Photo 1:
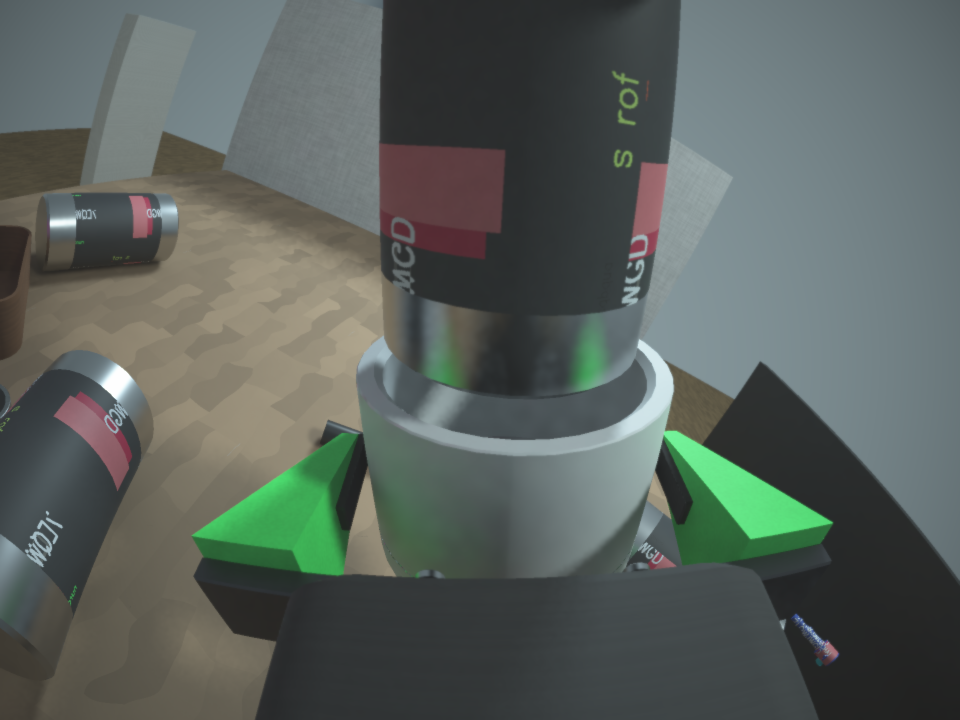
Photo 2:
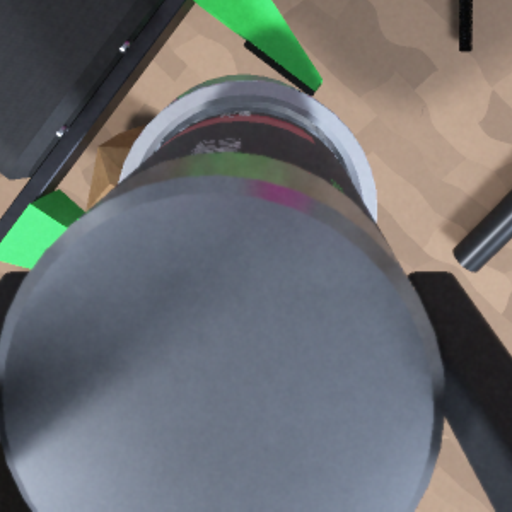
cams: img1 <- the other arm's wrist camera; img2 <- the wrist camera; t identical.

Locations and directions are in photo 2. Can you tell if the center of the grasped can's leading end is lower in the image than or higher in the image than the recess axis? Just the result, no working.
Higher

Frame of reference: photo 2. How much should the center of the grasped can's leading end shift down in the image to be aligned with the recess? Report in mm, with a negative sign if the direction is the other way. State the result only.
1.9

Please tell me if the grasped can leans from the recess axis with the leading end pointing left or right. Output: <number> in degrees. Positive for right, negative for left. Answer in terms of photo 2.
4

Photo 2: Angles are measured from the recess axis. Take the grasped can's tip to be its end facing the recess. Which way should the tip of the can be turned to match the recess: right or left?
Left

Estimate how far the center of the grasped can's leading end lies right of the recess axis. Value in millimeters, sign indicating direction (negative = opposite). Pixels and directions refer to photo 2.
0.1
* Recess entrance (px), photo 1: [515, 358]
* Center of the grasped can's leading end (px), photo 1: [510, 335]
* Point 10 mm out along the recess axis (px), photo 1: [517, 322]
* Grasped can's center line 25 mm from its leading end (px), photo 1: [517, 236]
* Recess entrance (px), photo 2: [246, 210]
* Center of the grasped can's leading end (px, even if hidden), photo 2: [247, 209]
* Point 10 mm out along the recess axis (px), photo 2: [247, 218]
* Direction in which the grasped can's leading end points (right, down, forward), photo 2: [0.06, -0.07, 1.00]
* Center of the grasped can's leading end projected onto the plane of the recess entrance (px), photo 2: [246, 204]
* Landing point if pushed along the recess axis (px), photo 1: [509, 360]
